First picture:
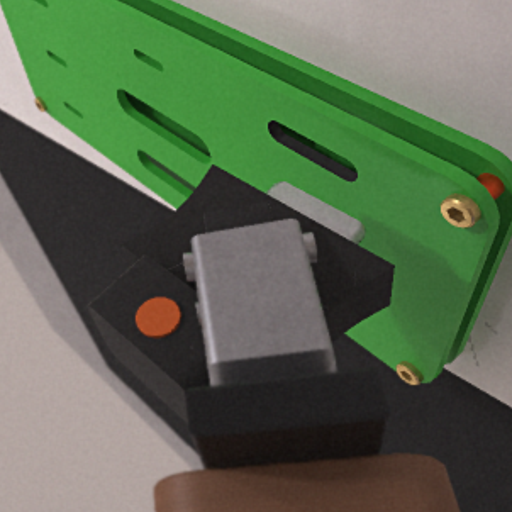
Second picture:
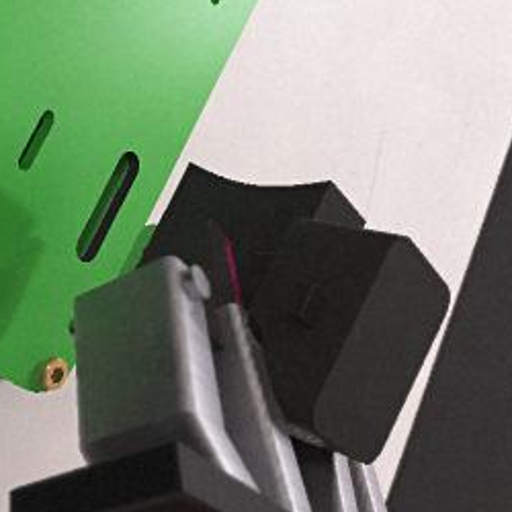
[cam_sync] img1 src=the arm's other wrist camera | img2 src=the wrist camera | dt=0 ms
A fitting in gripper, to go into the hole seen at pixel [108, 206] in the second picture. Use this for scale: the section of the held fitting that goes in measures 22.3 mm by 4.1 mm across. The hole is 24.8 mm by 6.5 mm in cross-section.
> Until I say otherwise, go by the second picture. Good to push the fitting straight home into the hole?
No. Tilt the fitting's tail end 3 degrees farther from the camera, pivoting on its tip. Shift the fitting 12.3 mm up in the image and 3.5 mm farther from the camera. Then push it straight in.

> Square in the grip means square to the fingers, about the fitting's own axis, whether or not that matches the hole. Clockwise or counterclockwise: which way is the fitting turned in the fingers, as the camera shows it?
counterclockwise

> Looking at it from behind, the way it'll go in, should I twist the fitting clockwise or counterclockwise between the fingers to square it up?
clockwise
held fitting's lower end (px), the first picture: (320, 206)
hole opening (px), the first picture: (310, 150)
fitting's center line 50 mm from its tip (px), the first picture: (146, 369)
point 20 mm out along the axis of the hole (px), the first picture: (244, 202)
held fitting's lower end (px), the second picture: (125, 275)
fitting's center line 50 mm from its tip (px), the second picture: (382, 353)
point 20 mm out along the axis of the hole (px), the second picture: (189, 221)
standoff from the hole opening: 11.5 mm
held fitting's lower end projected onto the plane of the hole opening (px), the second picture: (82, 264)
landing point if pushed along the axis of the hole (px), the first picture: (359, 174)

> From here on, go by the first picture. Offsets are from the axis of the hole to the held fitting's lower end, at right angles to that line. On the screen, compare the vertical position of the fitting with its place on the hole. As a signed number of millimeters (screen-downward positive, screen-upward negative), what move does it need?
-10.6 mm

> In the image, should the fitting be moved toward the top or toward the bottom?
Top

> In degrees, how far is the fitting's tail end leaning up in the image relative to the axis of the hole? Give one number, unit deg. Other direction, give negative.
-3

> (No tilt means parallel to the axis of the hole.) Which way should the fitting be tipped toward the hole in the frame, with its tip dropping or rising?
dropping
